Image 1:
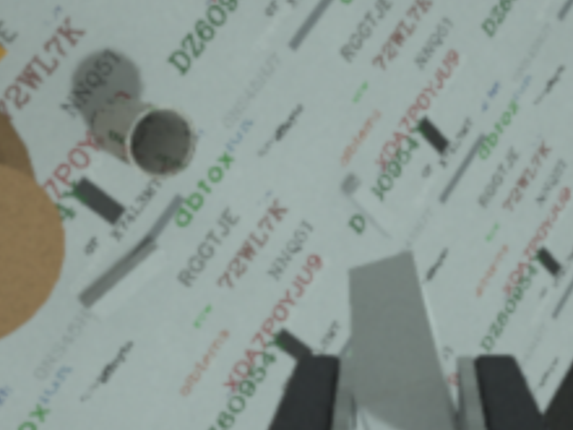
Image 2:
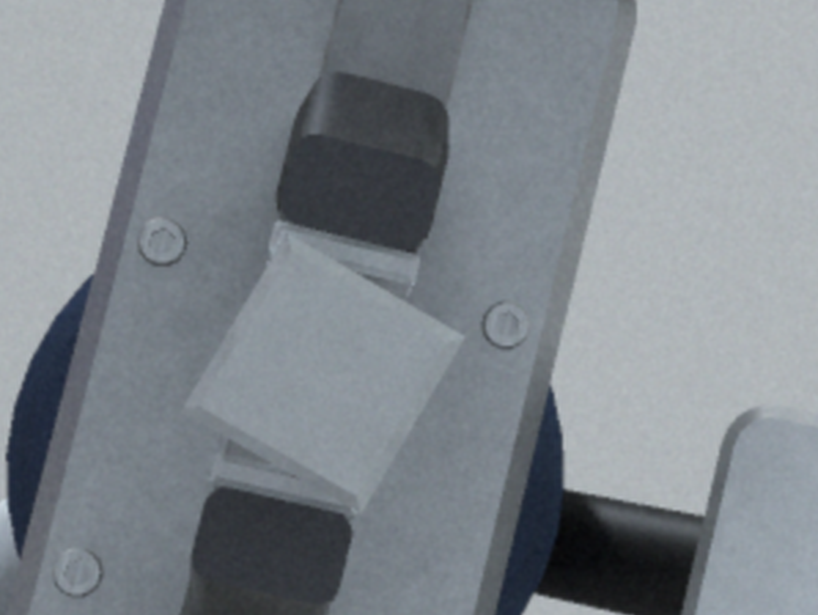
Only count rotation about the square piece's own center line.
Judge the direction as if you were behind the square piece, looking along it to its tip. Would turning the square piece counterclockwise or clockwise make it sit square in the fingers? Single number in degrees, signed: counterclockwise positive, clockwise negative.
-17
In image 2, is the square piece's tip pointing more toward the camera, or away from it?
Toward
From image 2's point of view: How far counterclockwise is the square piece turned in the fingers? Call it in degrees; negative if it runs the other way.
-17
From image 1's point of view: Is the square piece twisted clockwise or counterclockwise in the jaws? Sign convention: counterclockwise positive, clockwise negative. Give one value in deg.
+17
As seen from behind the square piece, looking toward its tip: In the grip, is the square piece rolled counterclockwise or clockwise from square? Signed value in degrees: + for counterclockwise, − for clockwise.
+17
